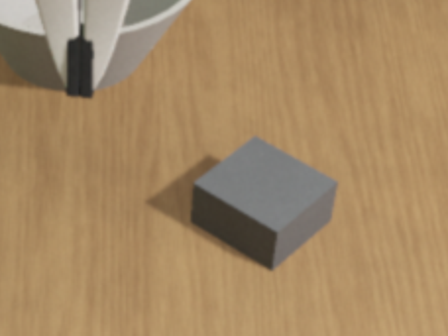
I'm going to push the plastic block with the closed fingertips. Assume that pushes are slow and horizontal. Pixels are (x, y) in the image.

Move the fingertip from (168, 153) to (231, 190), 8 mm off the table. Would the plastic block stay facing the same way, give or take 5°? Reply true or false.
true
